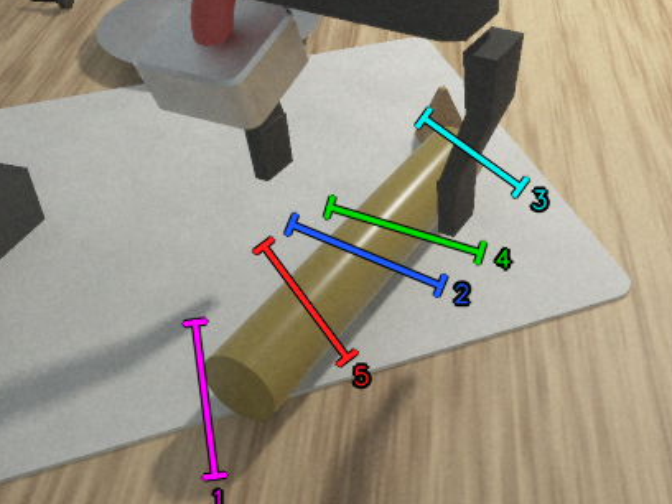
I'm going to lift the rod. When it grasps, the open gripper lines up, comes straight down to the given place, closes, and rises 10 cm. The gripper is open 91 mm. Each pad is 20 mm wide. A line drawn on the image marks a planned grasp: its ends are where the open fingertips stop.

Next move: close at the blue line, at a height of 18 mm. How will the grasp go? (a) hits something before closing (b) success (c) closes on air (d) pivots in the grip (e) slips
b
